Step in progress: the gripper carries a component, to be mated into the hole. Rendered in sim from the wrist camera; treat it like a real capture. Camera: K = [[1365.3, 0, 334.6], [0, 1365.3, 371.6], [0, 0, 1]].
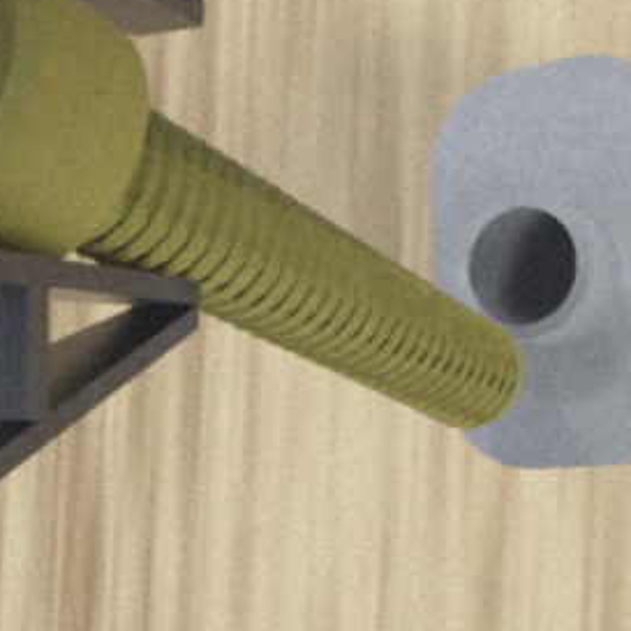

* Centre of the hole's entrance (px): [521, 266]
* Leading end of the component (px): [474, 376]
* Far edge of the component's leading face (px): [429, 369]
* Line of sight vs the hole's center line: 26°
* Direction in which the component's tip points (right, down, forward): [0.55, 0.25, 0.80]
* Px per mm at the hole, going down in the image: 11.4
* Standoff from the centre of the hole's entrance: 2.5 mm
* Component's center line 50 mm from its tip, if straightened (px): [73, 345]
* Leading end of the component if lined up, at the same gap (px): [509, 263]
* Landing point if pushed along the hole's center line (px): [487, 377]

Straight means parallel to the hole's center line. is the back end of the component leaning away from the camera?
yes

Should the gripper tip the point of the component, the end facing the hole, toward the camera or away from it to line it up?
Away from it

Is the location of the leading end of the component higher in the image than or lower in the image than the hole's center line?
Lower

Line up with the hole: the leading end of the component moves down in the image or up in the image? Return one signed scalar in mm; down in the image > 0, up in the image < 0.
-10.2

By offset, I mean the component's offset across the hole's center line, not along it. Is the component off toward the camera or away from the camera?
away from the camera

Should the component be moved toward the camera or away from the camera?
toward the camera
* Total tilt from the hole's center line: 13°
